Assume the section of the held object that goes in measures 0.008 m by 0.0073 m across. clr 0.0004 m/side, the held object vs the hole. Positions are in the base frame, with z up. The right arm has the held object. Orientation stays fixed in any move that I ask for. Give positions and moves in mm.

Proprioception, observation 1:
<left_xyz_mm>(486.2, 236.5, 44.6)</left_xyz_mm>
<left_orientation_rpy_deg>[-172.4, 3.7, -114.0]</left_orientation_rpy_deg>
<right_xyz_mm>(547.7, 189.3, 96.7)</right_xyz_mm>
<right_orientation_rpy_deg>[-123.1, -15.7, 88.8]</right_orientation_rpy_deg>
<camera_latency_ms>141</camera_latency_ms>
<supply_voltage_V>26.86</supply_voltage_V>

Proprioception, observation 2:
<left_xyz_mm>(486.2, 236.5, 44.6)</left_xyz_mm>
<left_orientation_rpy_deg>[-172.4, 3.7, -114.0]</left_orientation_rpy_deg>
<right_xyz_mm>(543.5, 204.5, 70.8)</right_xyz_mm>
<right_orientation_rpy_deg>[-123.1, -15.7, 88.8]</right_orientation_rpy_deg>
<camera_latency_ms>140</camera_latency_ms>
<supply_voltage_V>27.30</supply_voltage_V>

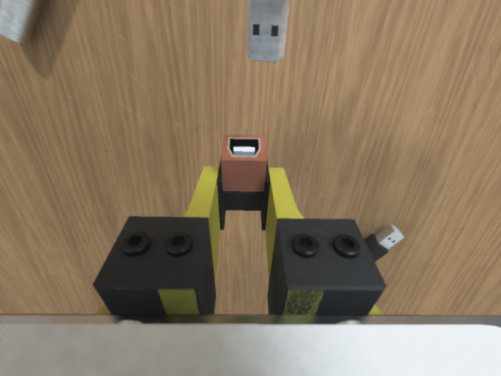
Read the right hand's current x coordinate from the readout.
543.5 mm
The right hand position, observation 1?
(547.7, 189.3, 96.7)
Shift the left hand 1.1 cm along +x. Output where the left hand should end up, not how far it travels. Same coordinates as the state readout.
(497.2, 236.5, 44.6)
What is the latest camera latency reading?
140 ms
